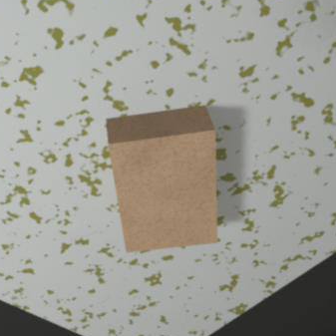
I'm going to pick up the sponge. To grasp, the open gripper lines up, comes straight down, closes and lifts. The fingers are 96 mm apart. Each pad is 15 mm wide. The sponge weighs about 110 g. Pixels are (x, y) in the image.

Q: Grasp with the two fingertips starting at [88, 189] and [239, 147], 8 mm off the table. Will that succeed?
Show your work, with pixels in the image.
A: Way in: clear.
The fingers overlap it by 17 mm from their tips.
Width at the pads: 62 mm
Once gripped, the pads press on it about 10° from head-on.
Weight: about 110 g
Center of mass: [163, 183], 8 mm horizontally from the middle of where it's gripped
The pads can hold that.
Answer: Yes.
